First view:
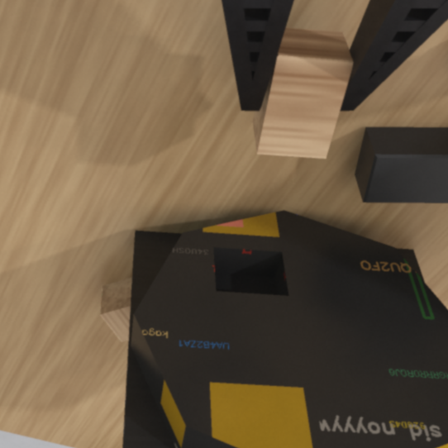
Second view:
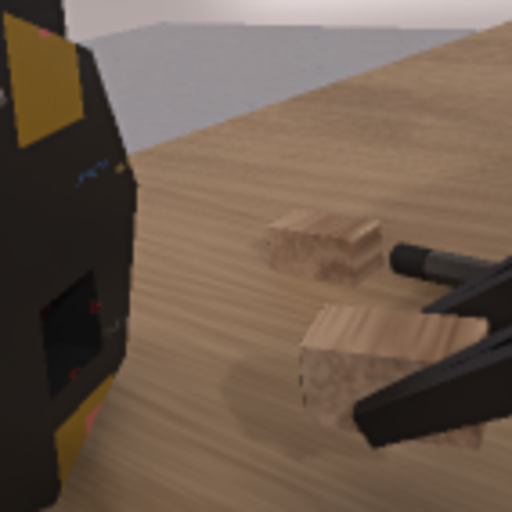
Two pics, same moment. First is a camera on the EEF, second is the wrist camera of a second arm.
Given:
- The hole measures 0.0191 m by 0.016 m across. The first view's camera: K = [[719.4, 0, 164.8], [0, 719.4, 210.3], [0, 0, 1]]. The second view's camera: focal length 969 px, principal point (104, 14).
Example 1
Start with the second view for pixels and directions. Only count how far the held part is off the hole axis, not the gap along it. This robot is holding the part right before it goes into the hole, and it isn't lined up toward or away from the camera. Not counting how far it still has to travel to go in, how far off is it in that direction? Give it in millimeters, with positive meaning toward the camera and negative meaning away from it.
+1.4 mm
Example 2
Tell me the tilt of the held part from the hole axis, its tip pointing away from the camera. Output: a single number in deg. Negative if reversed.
0
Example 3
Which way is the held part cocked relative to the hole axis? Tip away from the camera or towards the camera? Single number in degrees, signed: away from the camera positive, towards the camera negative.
0
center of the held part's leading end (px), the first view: (288, 140)
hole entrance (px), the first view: (250, 270)
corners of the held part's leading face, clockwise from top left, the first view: (252, 122), (317, 127), (325, 159), (256, 154)
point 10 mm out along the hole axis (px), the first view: (256, 244)
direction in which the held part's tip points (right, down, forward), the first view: [-0.08, 0.74, 0.67]
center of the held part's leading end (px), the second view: (315, 361)
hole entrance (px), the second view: (73, 331)
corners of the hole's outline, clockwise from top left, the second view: (39, 310), (93, 267), (103, 349), (50, 400)
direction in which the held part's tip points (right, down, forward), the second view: [-0.88, 0.04, 0.47]
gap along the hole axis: 44.4 mm
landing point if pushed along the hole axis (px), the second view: (69, 328)
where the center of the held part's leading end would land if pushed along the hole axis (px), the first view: (254, 273)
